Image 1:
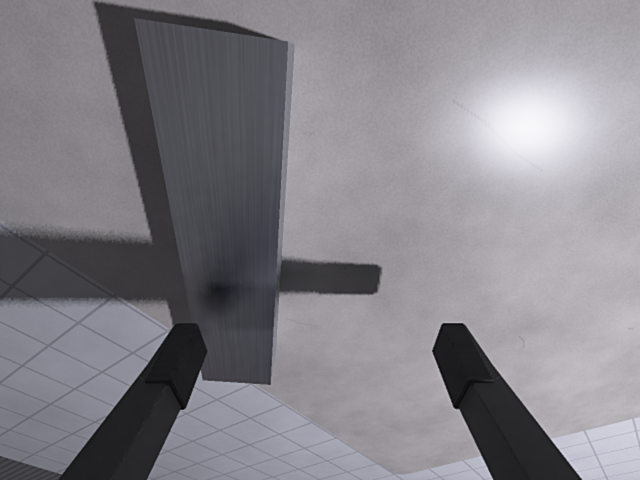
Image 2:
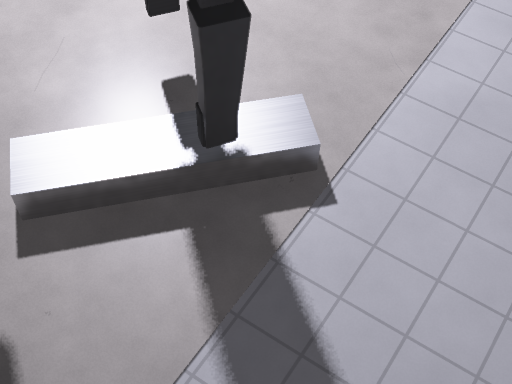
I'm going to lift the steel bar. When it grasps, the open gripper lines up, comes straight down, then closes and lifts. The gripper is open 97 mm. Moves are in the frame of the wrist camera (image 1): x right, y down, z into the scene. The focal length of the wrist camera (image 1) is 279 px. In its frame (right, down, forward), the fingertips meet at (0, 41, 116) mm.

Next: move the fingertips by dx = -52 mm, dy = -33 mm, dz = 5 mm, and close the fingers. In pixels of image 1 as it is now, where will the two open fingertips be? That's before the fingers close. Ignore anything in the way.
(89, 257) and (311, 257)

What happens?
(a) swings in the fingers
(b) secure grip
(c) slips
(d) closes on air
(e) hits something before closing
b

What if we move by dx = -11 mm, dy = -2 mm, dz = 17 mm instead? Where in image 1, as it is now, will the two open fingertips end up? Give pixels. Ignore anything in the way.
(194, 320) and (397, 320)
